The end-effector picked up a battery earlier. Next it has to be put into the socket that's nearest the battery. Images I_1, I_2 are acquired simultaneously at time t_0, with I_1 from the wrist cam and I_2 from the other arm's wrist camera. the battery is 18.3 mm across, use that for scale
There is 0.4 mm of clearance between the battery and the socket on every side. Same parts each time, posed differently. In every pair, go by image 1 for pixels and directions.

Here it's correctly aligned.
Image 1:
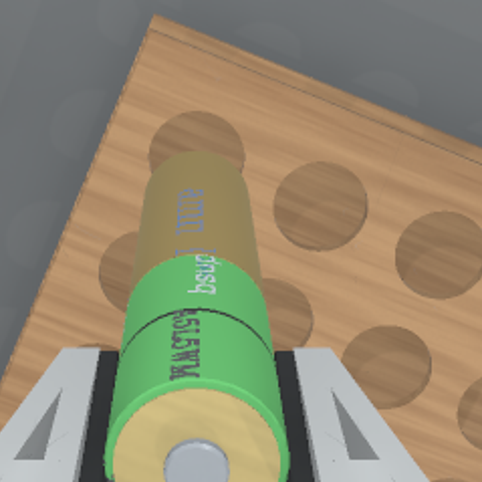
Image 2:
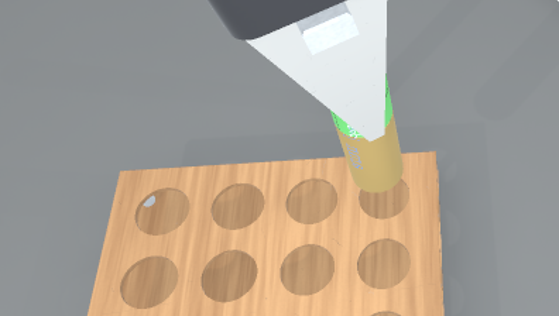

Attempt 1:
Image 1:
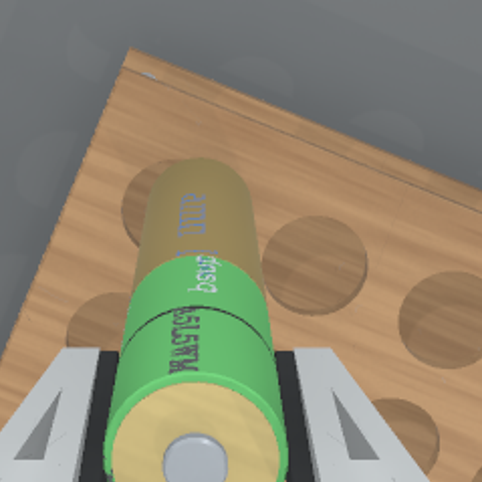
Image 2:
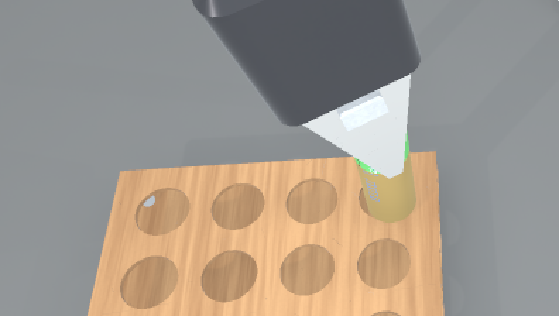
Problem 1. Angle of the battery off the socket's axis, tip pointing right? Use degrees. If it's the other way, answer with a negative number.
+1

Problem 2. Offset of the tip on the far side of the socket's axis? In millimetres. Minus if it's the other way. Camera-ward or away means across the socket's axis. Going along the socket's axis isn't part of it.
-1.7

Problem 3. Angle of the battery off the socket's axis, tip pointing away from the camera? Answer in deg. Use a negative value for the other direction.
+1

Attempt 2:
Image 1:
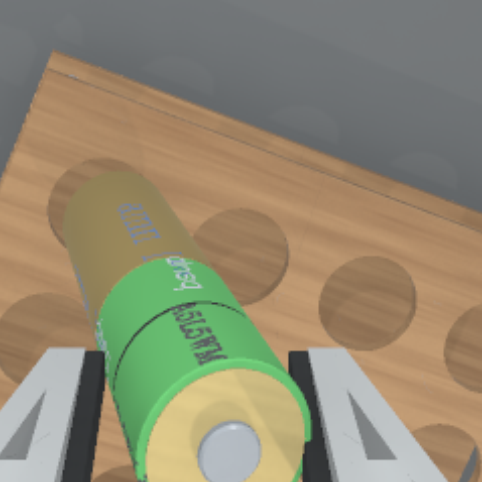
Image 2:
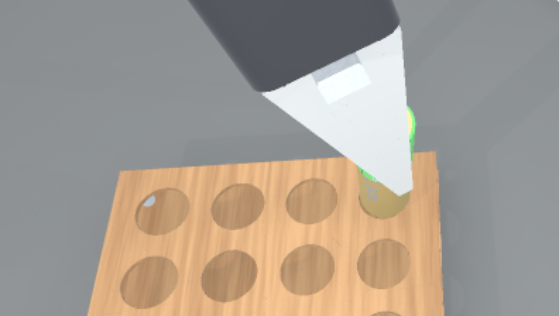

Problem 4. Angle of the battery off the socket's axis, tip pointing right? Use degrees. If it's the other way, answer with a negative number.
-9

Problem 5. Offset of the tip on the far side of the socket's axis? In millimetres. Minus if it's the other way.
-0.2

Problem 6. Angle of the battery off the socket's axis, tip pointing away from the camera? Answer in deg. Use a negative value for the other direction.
+3
